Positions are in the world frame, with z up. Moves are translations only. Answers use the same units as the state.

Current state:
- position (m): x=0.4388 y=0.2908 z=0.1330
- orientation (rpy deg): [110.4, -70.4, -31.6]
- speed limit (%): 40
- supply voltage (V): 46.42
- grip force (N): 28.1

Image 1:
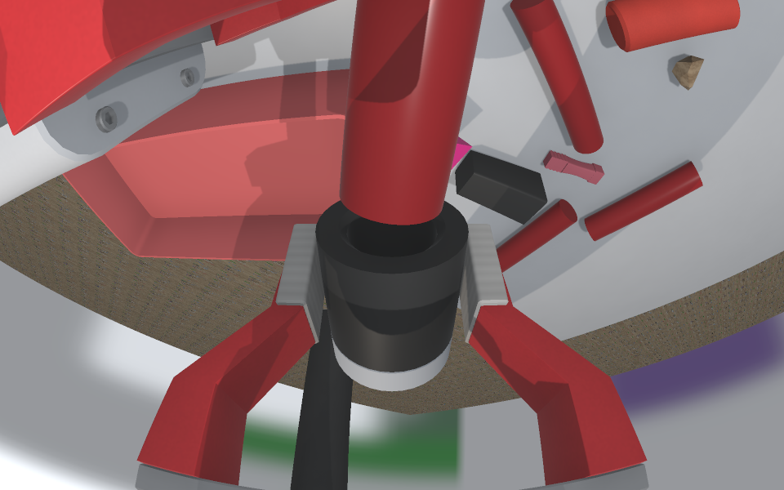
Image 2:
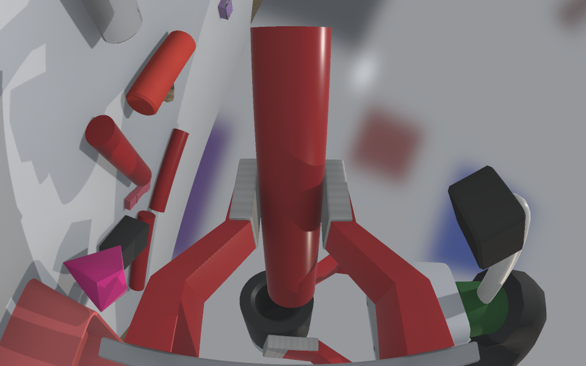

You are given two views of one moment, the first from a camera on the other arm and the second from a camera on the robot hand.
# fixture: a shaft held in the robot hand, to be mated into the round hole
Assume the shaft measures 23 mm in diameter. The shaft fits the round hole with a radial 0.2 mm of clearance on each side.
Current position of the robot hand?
x=0.4388 y=0.2908 z=0.1330
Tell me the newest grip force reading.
28.1 N
